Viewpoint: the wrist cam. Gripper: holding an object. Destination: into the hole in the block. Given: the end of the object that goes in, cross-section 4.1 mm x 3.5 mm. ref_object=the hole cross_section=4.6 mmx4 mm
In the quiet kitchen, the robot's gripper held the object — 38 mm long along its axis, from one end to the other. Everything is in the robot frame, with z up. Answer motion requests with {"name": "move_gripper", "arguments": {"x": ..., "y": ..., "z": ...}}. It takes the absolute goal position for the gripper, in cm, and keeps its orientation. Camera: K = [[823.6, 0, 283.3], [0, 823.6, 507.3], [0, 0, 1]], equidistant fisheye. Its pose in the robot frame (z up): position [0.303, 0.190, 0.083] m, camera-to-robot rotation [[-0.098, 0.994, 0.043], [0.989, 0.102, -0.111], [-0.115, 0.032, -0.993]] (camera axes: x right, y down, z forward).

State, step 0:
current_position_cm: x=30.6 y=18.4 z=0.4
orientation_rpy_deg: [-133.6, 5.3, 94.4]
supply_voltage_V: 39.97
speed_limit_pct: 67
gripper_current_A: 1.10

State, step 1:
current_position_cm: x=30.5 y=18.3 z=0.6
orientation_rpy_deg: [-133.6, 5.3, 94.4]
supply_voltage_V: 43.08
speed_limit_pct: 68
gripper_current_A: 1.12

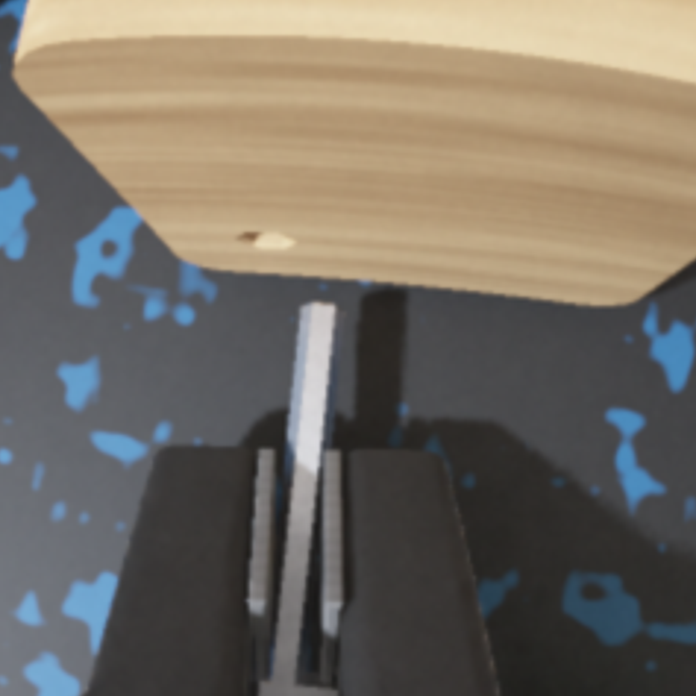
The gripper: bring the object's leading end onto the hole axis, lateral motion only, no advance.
{"name": "move_gripper", "arguments": {"x": 30.5, "y": 17.8, "z": 1.3}}

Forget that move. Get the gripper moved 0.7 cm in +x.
{"name": "move_gripper", "arguments": {"x": 31.2, "y": 18.3, "z": 0.6}}
